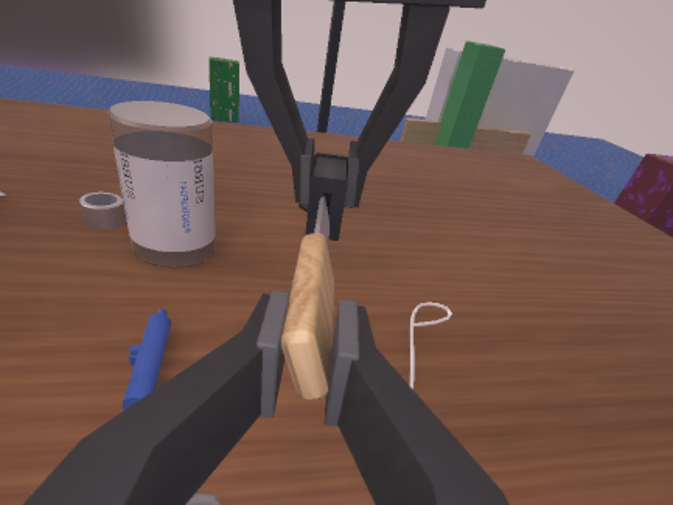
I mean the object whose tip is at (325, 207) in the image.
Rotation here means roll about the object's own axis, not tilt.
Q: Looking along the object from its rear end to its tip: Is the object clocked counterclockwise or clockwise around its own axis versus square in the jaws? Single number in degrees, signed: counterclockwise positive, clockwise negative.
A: 18

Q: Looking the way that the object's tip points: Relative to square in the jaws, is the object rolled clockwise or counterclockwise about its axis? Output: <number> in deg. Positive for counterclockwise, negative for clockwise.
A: 18

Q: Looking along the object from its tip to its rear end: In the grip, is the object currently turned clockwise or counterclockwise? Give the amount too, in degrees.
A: 18 deg clockwise

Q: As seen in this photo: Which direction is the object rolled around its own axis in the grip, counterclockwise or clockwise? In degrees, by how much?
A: 18 deg counterclockwise
